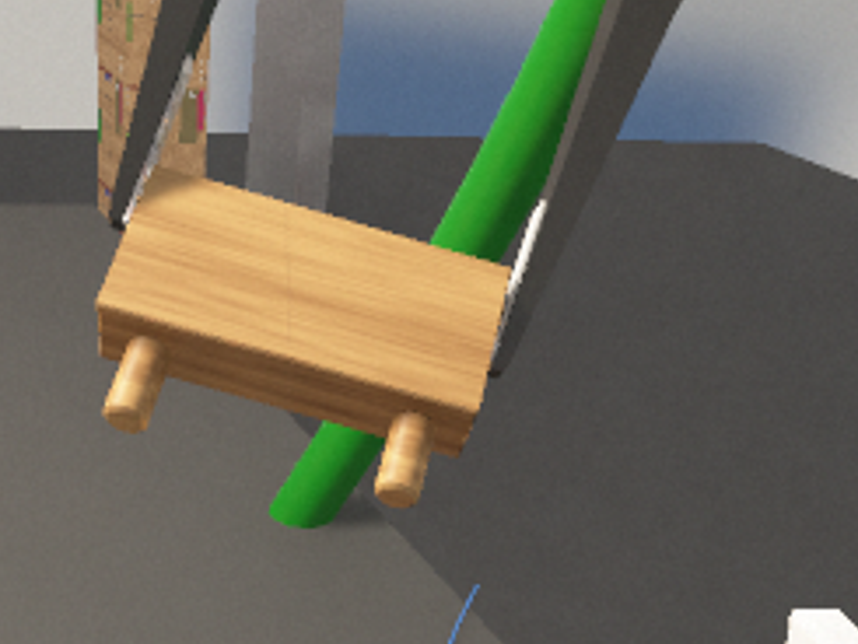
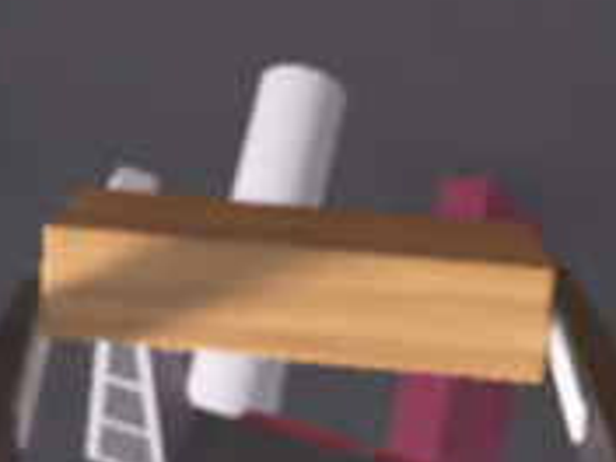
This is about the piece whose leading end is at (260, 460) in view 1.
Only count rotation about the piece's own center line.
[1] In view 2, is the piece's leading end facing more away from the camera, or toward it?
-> Away
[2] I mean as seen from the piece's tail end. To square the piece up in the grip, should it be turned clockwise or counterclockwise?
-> Counterclockwise
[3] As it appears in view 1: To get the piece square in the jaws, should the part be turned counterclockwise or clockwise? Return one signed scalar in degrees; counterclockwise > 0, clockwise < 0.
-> -6
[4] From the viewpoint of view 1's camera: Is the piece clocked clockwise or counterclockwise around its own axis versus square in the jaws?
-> Counterclockwise
